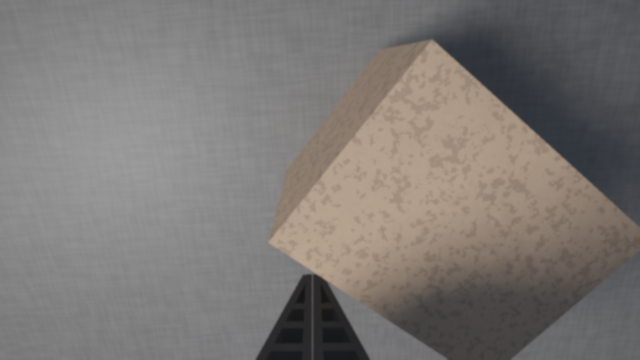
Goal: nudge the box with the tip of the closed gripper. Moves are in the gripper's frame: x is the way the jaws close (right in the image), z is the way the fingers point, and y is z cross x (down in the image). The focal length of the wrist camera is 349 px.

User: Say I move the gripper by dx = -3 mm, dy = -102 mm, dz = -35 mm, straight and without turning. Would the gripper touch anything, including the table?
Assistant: Yes.

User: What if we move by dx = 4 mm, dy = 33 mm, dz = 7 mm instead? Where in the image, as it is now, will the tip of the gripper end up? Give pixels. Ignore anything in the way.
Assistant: [320, 336]
